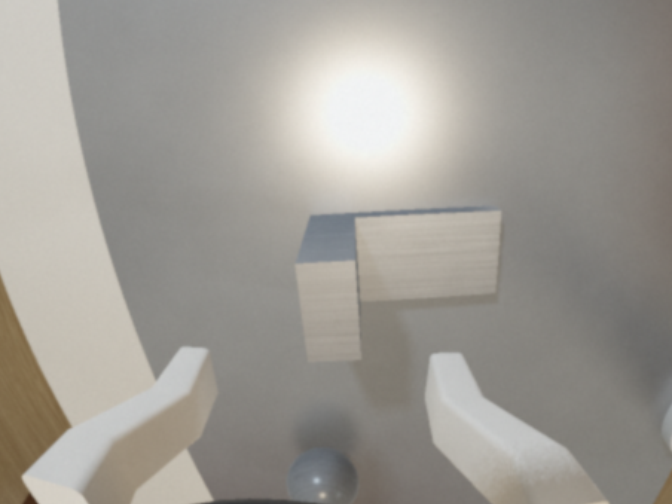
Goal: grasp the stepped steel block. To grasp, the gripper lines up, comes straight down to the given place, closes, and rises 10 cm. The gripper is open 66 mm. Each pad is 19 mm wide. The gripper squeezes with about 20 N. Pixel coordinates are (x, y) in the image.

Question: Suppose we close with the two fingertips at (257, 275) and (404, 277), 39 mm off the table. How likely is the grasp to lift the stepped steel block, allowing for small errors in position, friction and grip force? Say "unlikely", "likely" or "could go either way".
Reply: likely
